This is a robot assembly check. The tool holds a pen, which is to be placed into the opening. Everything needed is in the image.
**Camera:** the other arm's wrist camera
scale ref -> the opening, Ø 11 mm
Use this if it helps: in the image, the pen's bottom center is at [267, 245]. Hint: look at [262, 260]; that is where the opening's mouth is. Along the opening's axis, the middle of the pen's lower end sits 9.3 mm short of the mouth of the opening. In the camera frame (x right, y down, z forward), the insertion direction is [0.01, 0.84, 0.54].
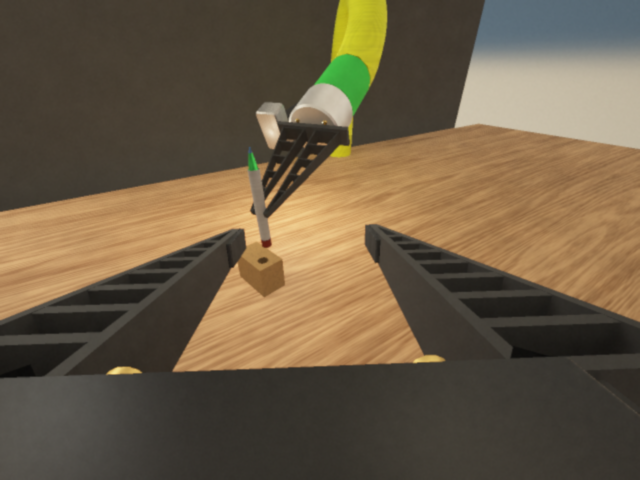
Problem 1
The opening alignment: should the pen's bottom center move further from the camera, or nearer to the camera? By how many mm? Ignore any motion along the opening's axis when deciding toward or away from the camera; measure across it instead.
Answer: nearer, 11 mm

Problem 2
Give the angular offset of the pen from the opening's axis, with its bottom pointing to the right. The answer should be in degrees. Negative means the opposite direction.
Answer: 2

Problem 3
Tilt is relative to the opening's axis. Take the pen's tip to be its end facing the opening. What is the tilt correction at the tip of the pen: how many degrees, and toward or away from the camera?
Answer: 2° away from the camera

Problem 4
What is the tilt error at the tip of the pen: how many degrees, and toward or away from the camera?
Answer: 2° toward the camera
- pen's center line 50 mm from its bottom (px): [259, 200]
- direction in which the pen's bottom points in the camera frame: [0.05, 0.85, 0.53]
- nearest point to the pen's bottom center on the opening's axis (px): [261, 252]
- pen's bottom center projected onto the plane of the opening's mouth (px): [268, 253]
